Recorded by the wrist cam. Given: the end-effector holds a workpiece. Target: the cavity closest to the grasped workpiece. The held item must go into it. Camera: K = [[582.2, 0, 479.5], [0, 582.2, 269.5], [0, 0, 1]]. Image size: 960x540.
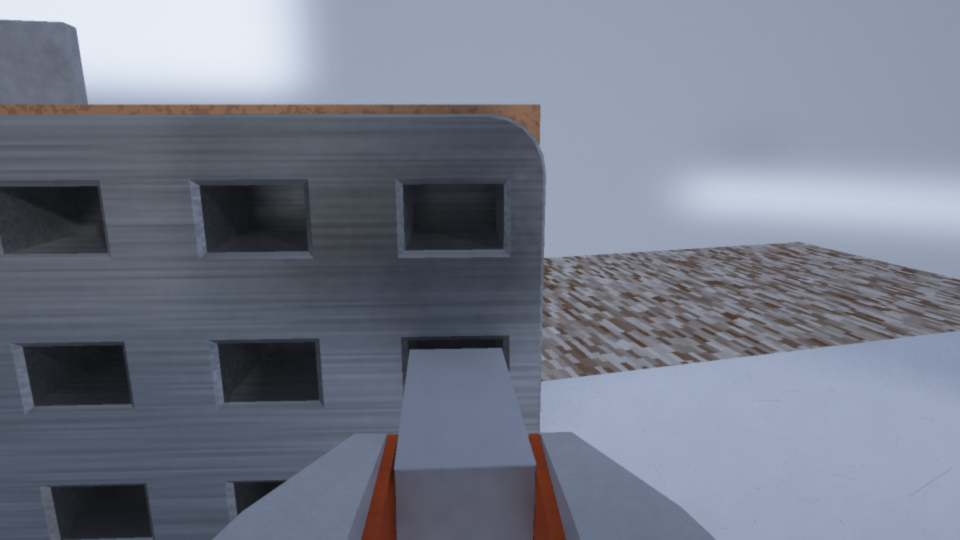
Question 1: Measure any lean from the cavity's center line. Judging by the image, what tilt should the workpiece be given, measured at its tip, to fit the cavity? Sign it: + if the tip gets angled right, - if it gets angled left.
2°

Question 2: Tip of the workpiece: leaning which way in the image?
Left
